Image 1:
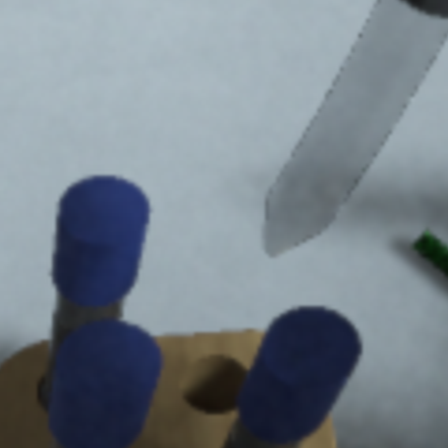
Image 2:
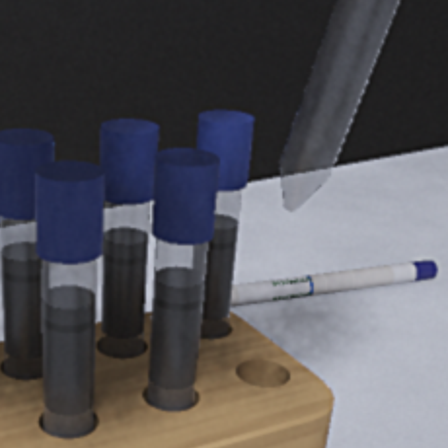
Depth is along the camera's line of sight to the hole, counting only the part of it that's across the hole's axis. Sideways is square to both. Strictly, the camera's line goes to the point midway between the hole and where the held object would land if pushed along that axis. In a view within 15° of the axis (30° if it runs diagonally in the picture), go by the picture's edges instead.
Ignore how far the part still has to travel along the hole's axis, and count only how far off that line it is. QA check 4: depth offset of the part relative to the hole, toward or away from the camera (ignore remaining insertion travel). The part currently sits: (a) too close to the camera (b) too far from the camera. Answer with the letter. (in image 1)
b
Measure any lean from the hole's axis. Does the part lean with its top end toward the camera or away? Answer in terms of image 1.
away
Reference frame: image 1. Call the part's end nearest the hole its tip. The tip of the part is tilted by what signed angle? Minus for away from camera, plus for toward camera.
+9°
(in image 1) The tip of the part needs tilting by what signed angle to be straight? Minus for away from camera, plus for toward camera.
-9°
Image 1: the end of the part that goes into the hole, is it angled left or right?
left
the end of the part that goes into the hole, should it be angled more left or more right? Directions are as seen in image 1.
right
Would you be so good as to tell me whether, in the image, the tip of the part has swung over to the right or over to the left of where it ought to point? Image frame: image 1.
It has swung 12° over to the left.
